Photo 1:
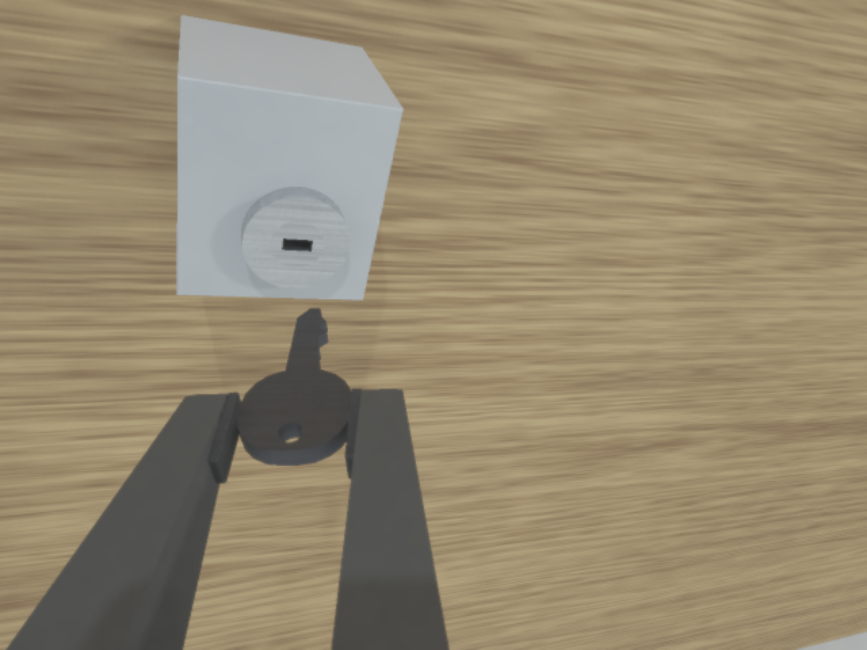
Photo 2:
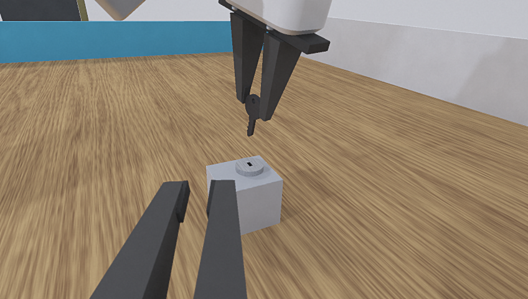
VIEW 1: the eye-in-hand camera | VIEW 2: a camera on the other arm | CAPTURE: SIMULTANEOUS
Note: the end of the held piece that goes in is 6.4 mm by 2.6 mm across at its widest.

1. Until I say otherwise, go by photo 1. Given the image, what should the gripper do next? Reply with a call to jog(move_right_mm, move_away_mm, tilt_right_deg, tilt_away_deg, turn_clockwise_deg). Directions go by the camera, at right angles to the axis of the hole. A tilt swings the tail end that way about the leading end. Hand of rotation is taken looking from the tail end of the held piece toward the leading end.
jog(-0.6, 0.4, 14, 2, 14)
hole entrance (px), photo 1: [297, 245]
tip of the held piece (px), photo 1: [316, 313]
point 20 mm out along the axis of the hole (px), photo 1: [309, 295]
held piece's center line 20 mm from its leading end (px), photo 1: [303, 382]
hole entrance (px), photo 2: [249, 164]
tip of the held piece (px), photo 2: [249, 135]
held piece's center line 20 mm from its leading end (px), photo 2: [252, 115]
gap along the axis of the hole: 27 mm
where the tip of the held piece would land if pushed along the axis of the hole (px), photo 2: [248, 164]
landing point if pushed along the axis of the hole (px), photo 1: [299, 243]

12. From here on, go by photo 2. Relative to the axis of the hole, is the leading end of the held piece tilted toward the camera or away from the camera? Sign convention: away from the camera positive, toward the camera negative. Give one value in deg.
+12
